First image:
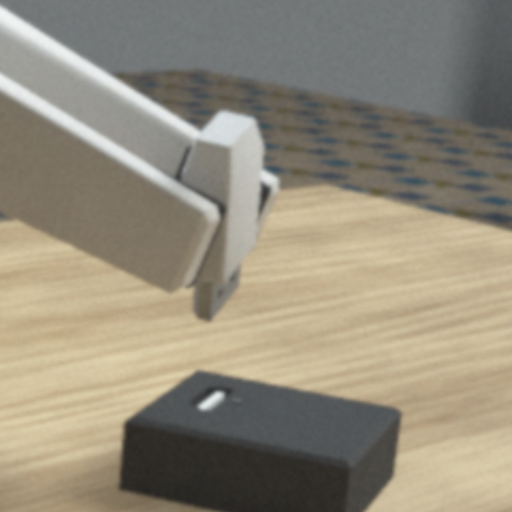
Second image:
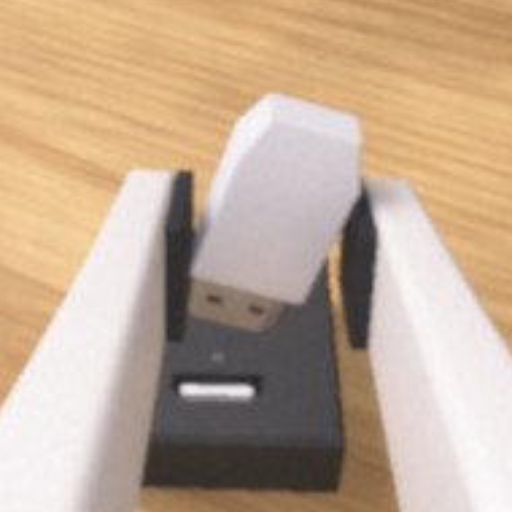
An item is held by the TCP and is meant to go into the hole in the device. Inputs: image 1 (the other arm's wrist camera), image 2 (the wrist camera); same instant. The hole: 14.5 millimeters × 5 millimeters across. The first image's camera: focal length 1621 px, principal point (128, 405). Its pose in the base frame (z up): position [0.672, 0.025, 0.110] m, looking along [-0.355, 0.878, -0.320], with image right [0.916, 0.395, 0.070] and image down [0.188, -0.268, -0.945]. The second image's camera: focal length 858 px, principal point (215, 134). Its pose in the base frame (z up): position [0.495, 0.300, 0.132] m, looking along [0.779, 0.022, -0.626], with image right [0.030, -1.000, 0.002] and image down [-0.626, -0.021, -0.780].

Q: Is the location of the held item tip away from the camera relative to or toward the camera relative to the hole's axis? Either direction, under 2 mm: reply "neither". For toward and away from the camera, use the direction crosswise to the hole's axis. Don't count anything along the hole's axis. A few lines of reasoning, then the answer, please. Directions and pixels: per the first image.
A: The first image: leading end at (213, 301), hole at (210, 396)
The second image: leading end at (226, 313), hole at (216, 387)
Let g be the gap along the axis, d the offset away from the first image's camera, and s the offset to the right in the first image
s ≈ -1.0 mm
In the first image it looks 17.6 mm out along the axis: 0.95 g + 0.31 d = 17.6
In the second image it looks 1.3 mm across the axis (right is positive): -0.95 d - 0.3 s = 1.3
Solving: g = 18.9 mm, d = -1.1 mm
Answer: neither
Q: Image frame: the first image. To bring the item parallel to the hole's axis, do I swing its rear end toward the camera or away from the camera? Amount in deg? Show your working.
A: If it were straight, the item would be seen about 75° from end-on
It's seen about 57° from end-on
Its rear end leans 75 - 57 = 18° toward the camera, so its leading end points away from the camera
Answer: 18 degrees away
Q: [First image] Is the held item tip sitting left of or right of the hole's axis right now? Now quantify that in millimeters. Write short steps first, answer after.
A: Leading end at (213, 301), hole at (210, 396)
Gap along the axis ≈ 18.9 mm
Pushed straight in, it lands at (205, 398)
Its miss has a component of 5.4 px left
Scale that way ≈ 5.29 px/mm
Offset = 5.4 / 5.29 = 1.0 mm
Answer: 1.0 mm left
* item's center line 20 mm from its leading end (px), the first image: (220, 207)
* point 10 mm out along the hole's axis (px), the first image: (215, 346)
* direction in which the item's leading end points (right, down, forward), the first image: [-0.03, 0.80, 0.59]
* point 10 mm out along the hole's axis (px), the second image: (217, 348)
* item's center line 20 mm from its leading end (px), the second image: (272, 211)
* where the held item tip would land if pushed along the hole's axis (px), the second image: (225, 390)
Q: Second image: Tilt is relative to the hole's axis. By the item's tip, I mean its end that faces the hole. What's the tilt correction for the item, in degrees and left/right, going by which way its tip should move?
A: 17° right
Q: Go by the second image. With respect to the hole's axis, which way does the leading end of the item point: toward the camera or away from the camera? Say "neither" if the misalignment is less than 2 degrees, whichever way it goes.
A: toward
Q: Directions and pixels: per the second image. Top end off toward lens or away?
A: away
